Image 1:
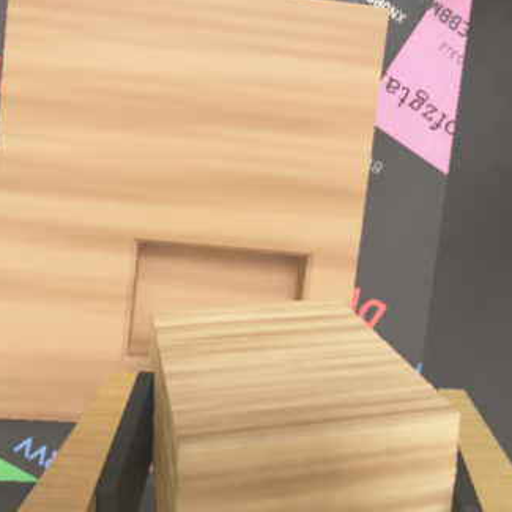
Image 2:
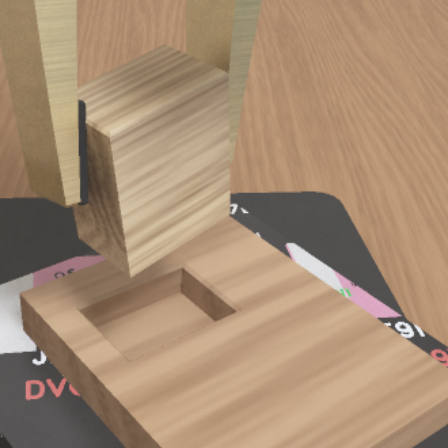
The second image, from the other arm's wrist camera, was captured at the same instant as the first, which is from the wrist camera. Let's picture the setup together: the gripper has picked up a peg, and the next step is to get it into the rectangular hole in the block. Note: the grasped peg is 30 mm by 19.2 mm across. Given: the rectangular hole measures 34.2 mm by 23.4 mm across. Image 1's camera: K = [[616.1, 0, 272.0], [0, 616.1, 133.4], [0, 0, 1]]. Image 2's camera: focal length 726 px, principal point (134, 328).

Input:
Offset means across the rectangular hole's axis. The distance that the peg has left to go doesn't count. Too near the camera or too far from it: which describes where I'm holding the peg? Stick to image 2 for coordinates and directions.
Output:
Too near the camera.
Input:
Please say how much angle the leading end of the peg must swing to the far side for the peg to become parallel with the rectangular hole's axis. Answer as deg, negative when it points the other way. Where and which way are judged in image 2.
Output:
-6
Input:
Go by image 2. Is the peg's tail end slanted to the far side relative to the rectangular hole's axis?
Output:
no
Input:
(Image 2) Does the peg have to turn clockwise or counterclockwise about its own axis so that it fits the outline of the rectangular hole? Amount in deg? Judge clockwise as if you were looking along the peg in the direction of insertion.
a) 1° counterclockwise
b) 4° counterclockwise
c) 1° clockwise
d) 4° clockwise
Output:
d
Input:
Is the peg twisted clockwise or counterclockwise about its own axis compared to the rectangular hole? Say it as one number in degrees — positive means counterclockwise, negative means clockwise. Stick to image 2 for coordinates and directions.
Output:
4
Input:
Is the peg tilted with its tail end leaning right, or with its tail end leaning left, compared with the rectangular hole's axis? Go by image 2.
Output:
left
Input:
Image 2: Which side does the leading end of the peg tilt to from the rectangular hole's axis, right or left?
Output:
right
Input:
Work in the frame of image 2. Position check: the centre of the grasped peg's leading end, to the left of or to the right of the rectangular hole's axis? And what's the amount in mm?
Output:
2 mm left
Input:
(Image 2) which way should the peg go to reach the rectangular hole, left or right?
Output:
right
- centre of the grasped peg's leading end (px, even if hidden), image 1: (245, 361)
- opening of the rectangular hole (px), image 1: (217, 307)
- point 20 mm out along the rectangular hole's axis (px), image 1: (219, 351)
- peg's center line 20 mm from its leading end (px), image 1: (281, 432)
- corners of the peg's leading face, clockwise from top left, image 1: (154, 310), (334, 301), (328, 406), (151, 425)
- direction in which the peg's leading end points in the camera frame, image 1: [-0.26, -0.09, 0.96]
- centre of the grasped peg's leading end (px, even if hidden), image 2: (154, 228)
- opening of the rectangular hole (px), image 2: (158, 307)
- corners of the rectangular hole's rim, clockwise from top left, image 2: (78, 306), (182, 264), (237, 308), (129, 358)
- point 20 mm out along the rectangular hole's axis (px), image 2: (161, 244)
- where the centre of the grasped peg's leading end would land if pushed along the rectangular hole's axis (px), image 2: (150, 316)
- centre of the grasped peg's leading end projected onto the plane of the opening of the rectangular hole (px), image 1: (237, 300)
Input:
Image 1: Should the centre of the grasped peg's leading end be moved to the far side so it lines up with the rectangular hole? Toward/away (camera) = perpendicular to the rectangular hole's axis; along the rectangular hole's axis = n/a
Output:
yes
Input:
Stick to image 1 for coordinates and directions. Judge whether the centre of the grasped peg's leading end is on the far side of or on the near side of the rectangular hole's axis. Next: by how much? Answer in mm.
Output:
1 mm to the near side
